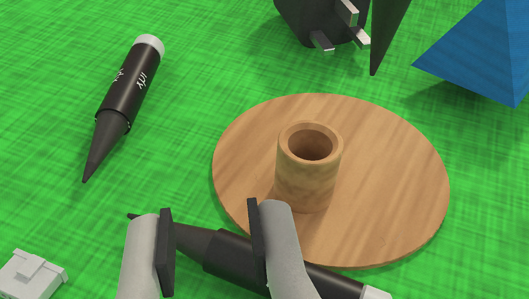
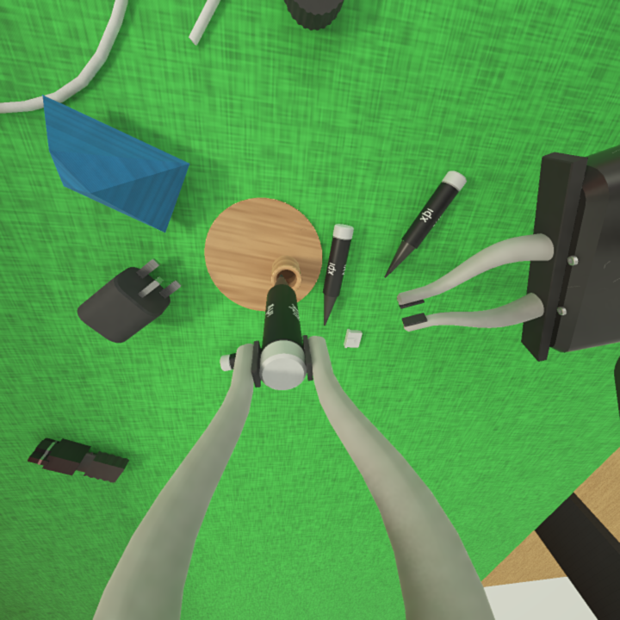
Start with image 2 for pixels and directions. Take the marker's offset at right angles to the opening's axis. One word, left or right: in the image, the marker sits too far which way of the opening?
left

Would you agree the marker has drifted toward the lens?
Yes

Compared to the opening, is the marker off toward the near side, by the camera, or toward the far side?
Toward the near side, 15.5 mm.

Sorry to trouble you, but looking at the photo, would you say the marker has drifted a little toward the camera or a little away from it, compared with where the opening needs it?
toward
